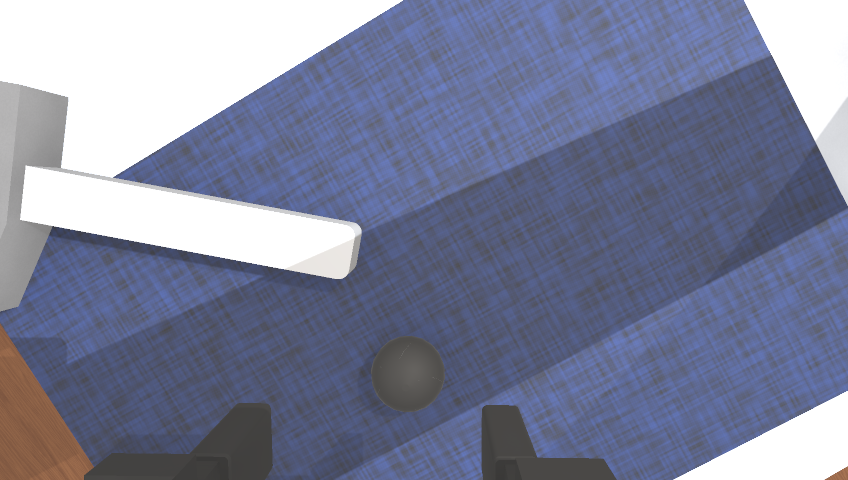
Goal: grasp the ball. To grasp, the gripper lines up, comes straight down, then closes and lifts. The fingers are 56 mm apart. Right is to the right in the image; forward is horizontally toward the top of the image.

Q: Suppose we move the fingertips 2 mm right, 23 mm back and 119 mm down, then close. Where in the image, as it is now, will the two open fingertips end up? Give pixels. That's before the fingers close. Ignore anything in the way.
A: (354, 364) and (463, 365)

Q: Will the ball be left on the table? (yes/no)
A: no

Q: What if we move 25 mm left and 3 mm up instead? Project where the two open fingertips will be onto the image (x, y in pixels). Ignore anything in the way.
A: (173, 441) and (385, 443)

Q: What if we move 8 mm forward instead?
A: (271, 407) and (481, 409)

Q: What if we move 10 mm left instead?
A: (235, 436) and (443, 438)

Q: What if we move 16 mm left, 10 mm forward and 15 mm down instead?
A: (234, 379) and (421, 381)
